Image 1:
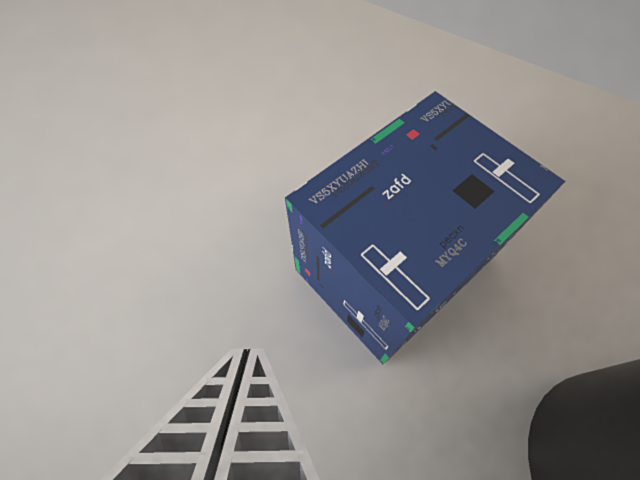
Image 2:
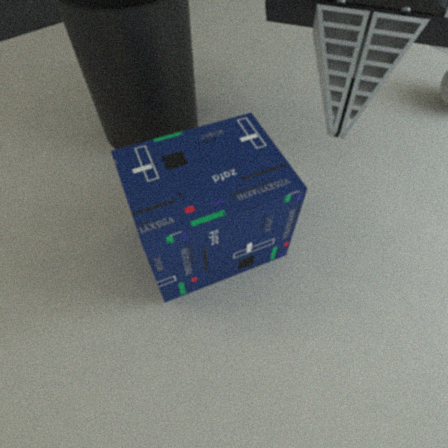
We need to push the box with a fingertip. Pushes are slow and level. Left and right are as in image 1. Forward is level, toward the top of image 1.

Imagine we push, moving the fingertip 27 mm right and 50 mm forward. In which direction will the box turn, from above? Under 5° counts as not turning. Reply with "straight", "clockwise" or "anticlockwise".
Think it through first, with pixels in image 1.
The push goes from (249, 362) to (334, 221).
In image 1, it goes mostly up.
The center of mass is at (408, 233). Projected to the push's height, it's at (420, 204).
The push's line passes left of the center of mass.
Pushing up, left of the center of mass, turns it clockwise.
Answer: clockwise
